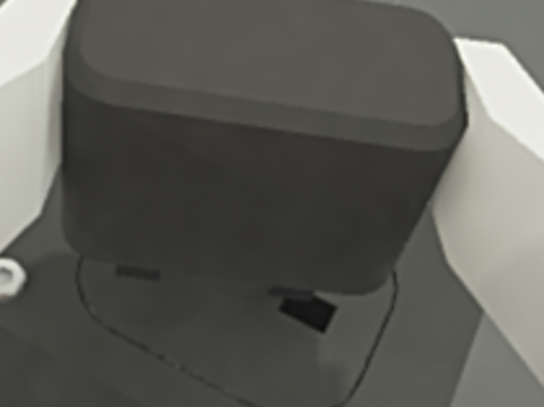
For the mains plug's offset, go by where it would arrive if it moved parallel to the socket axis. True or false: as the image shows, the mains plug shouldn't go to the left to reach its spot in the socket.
True

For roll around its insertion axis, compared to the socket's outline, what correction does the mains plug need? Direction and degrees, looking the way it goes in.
Clockwise 23°

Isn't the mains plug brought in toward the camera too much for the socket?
Yes

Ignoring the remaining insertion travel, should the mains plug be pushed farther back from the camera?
Yes.
